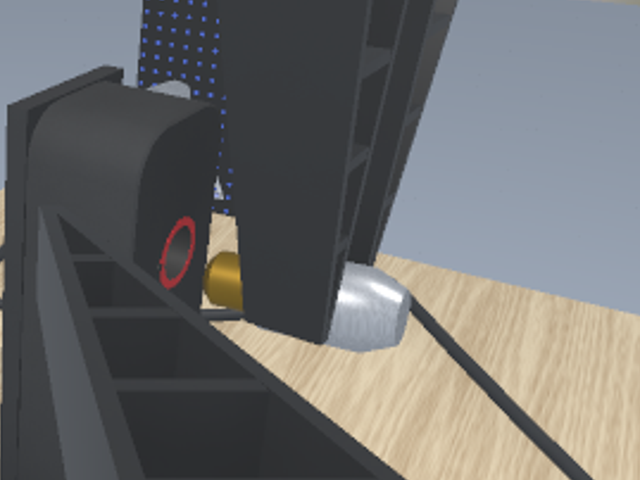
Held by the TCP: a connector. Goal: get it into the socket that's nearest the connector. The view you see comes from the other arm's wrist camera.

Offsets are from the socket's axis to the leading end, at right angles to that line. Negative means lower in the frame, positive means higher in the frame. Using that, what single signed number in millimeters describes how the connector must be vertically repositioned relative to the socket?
+3.0 mm
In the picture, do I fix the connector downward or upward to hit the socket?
Fix it upward in the picture.
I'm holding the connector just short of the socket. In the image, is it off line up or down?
down
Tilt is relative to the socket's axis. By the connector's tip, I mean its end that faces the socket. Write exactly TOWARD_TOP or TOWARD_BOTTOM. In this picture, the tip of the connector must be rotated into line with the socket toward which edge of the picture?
TOWARD_TOP
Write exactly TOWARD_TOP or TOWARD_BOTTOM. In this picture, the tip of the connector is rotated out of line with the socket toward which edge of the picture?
TOWARD_BOTTOM
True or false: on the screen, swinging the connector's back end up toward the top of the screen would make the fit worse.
True
